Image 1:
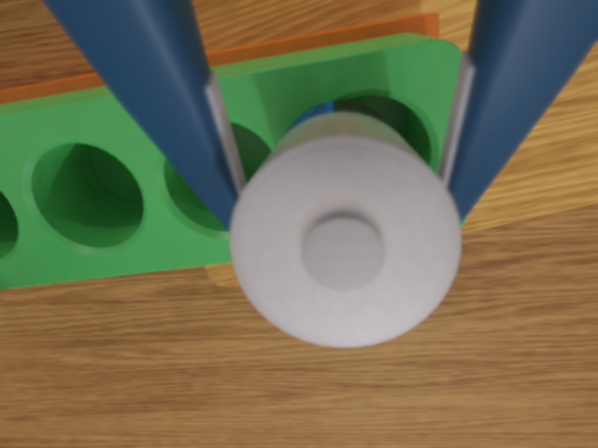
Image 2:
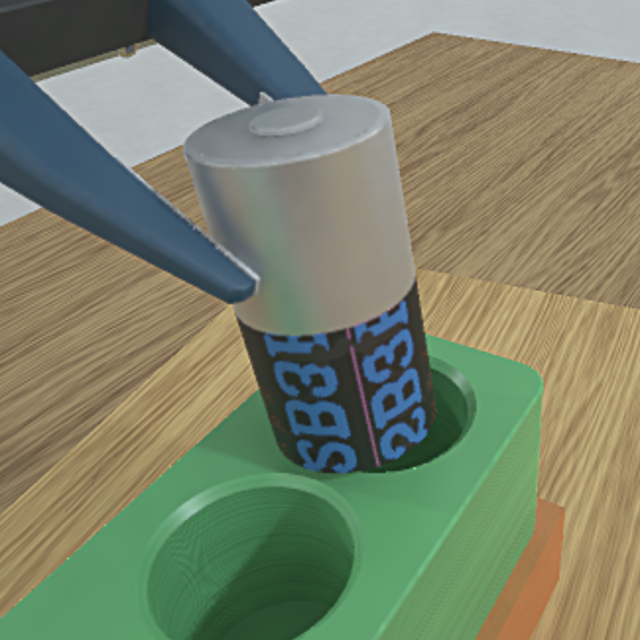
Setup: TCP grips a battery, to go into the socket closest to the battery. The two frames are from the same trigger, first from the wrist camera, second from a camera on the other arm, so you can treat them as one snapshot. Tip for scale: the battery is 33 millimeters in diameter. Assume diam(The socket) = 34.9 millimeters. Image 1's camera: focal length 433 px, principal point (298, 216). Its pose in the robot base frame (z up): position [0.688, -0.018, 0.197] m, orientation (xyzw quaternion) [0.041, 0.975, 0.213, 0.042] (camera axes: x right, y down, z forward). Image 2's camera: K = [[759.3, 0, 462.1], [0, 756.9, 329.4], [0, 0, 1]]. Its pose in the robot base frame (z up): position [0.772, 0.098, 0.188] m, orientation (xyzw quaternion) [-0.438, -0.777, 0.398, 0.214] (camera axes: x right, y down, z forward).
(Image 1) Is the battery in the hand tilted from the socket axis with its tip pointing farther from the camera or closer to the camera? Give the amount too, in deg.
5.7 degrees farther

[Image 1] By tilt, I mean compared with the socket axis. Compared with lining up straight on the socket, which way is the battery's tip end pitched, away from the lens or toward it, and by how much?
Away from the lens, 5.7°

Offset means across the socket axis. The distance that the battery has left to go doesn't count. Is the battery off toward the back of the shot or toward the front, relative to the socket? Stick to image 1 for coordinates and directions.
Toward the front

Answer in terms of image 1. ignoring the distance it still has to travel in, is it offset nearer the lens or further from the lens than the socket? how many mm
nearer the lens, 2 mm
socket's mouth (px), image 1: (368, 160)
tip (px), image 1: (339, 161)
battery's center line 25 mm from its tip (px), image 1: (340, 185)
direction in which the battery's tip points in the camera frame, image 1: [0.08, -0.33, 0.94]
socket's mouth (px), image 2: (385, 406)
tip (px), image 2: (356, 417)
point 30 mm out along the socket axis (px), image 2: (373, 287)
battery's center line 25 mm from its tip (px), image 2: (332, 314)
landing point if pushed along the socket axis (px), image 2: (357, 427)
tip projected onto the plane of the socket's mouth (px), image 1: (339, 158)
